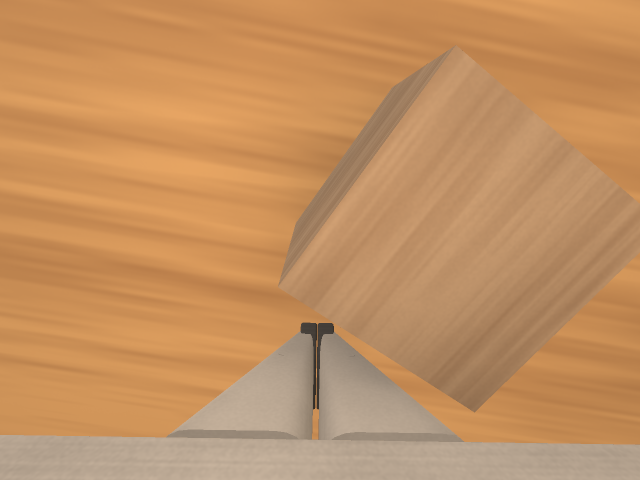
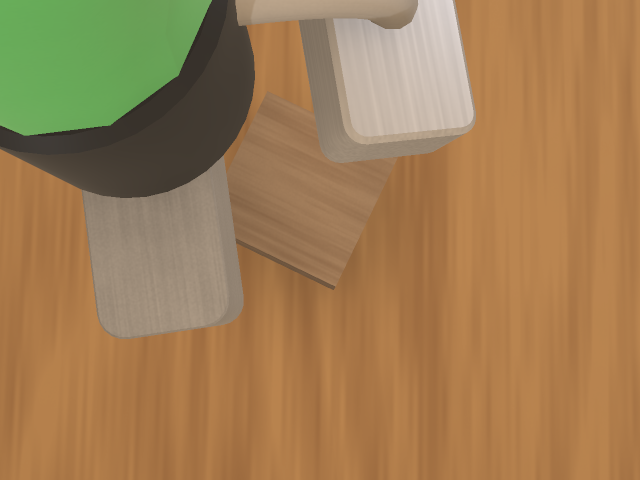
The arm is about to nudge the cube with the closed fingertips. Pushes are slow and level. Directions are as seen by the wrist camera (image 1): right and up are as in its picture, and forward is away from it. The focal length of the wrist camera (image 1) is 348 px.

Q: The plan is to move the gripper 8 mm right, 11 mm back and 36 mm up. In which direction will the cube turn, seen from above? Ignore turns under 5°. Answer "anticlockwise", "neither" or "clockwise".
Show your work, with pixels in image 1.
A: The push goes from (317, 337) to (345, 227).
In image 1, it goes mostly up.
The center of mass is at (426, 224). Projected to the push's height, it's at (415, 214).
The push's line passes left of the center of mass.
Pushing up, left of the center of mass, turns it clockwise.
Answer: clockwise

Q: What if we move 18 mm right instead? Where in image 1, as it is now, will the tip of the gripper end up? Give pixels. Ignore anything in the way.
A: (373, 337)

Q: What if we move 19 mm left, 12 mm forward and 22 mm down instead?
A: (264, 388)

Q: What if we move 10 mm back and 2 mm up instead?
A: (316, 339)

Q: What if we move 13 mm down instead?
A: (317, 376)

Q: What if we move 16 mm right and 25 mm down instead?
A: (364, 413)
